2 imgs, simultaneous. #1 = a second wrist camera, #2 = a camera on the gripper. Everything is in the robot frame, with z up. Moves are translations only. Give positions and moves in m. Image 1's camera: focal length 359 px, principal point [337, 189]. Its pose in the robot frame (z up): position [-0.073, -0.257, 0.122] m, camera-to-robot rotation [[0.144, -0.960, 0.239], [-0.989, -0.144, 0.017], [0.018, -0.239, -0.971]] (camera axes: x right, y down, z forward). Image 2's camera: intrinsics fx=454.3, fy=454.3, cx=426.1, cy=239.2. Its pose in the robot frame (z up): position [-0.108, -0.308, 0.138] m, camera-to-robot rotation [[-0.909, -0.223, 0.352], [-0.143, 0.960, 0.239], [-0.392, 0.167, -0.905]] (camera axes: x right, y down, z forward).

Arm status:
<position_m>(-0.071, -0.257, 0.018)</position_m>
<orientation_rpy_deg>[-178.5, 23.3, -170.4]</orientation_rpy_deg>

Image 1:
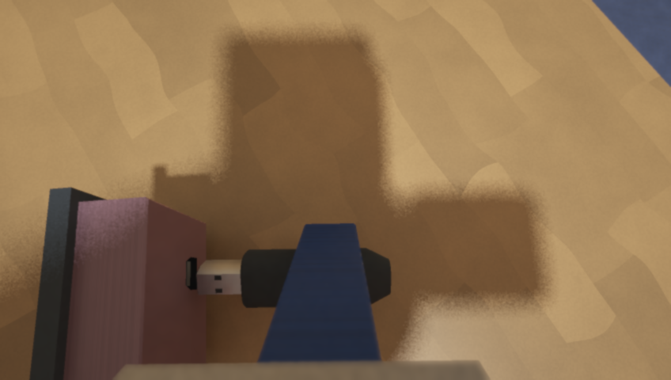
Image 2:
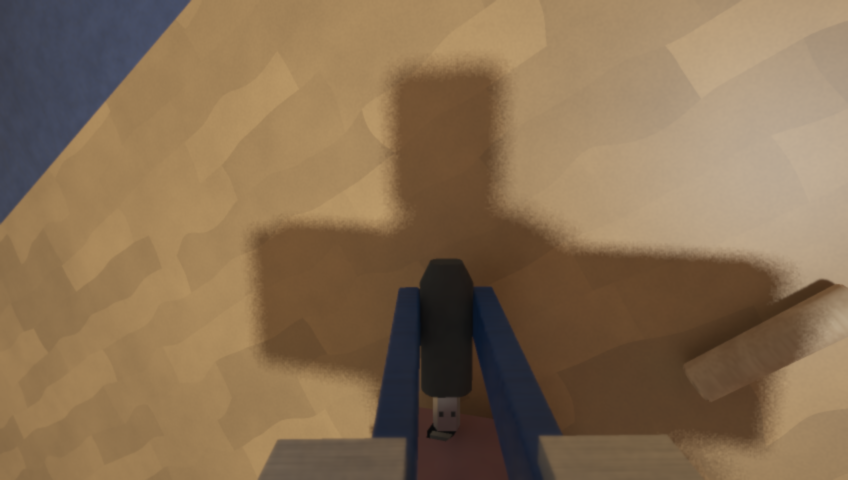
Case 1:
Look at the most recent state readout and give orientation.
[-178.5, 23.3, -170.4]

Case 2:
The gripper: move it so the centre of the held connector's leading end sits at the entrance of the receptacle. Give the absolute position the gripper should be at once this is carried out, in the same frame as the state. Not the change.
(-0.070, -0.254, 0.019)

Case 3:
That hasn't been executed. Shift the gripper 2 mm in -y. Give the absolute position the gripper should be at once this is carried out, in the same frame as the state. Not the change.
(-0.071, -0.259, 0.018)
